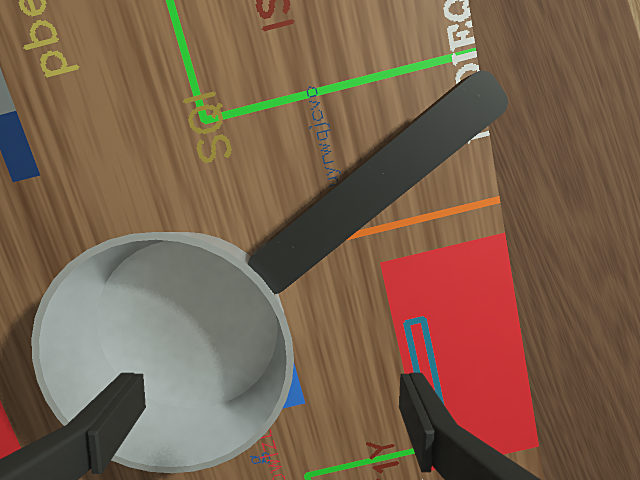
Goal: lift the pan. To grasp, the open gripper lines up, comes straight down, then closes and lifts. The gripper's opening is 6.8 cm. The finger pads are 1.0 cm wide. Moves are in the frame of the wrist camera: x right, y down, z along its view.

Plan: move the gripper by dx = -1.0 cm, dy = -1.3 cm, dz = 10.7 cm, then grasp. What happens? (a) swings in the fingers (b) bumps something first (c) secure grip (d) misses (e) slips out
a
